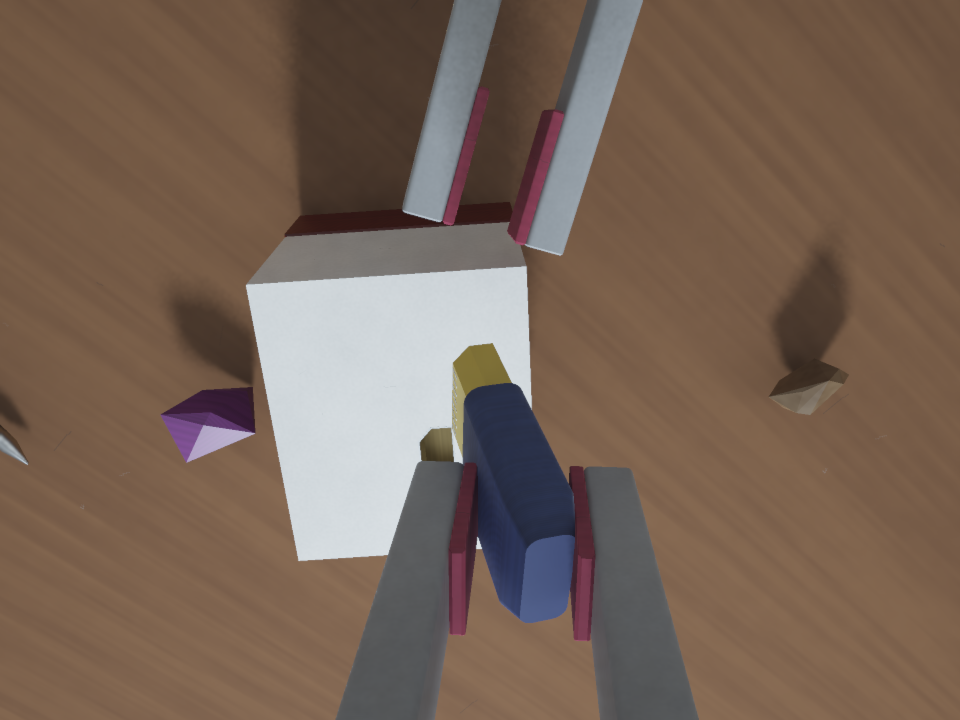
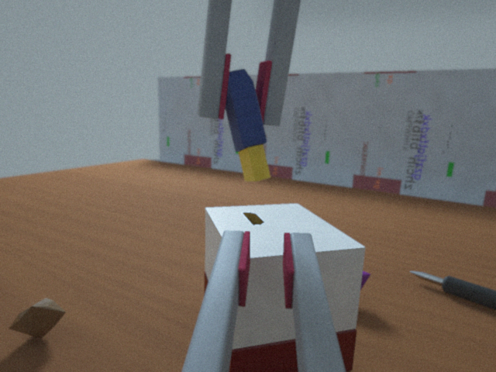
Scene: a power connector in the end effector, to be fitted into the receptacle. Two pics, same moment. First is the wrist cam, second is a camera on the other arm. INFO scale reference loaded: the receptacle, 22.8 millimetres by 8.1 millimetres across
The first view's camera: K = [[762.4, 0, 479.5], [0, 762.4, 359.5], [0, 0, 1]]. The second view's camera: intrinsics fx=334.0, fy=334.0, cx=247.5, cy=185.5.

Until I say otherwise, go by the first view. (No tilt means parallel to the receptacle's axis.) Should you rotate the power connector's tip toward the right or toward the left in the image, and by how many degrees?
Toward the right, 13°
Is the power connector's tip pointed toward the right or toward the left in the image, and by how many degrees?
Toward the left, 13°
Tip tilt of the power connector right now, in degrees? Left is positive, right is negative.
+13°
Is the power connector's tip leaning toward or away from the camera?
It's leaning toward the camera.
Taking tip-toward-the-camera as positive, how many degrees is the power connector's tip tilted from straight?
11 degrees
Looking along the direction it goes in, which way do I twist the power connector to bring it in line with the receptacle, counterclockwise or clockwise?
Twist it 4° counterclockwise.
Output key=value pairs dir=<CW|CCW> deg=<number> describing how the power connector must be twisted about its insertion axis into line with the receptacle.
dir=CCW deg=4
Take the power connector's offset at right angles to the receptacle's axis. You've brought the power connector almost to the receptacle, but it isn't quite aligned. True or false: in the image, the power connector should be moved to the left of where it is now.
True
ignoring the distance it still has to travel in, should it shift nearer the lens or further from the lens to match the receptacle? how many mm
further from the lens, 35.6 mm
